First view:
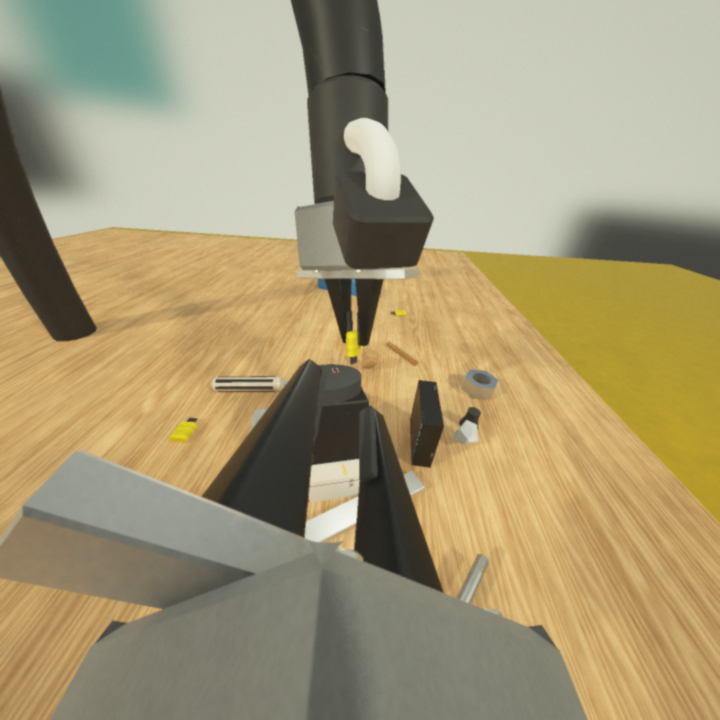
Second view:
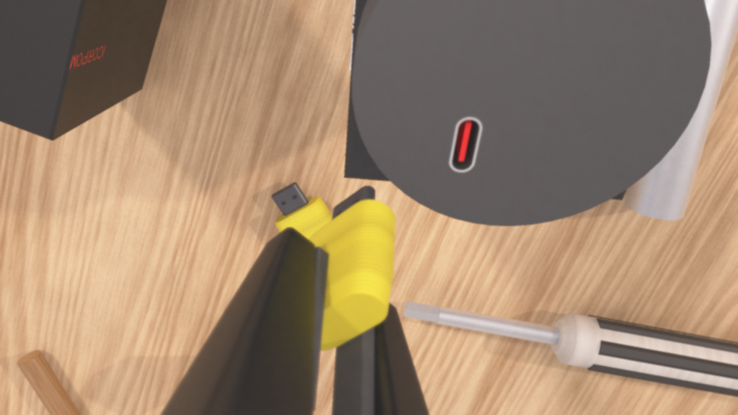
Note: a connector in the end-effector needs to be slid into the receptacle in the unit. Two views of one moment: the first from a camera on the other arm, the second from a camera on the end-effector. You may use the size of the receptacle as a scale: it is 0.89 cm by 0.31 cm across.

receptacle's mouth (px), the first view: [335, 370]
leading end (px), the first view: [353, 363]
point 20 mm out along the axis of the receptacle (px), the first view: [334, 343]
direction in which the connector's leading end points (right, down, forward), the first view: [-0.01, 0.96, 0.29]
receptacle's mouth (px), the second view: [465, 145]
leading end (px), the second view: [354, 200]
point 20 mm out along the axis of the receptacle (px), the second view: [480, 234]
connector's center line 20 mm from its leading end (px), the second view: [343, 294]
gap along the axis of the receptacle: 0.3 mm
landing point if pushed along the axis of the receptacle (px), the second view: [354, 199]
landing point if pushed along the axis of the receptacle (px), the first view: [353, 363]
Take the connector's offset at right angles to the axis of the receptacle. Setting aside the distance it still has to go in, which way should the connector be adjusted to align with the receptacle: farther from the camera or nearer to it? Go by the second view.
Nearer
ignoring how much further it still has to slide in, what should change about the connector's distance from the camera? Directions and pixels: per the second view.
make it closer
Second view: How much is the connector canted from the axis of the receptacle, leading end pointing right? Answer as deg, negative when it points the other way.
1
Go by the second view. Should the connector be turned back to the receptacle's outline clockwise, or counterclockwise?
counterclockwise
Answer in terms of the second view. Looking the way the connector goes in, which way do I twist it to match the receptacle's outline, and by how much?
Counterclockwise, 43°
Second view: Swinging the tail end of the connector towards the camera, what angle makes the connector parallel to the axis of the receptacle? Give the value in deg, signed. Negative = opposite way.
1
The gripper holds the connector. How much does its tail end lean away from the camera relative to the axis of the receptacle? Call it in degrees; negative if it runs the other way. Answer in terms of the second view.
1
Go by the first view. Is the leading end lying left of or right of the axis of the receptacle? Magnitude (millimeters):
right, 14.1 mm
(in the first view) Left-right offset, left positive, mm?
-14.1 mm
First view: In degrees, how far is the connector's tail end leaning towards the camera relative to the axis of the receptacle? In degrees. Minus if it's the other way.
-1
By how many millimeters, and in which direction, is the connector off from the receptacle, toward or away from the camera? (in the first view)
13.5 mm away from the camera
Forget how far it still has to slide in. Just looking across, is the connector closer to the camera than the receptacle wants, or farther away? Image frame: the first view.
farther away
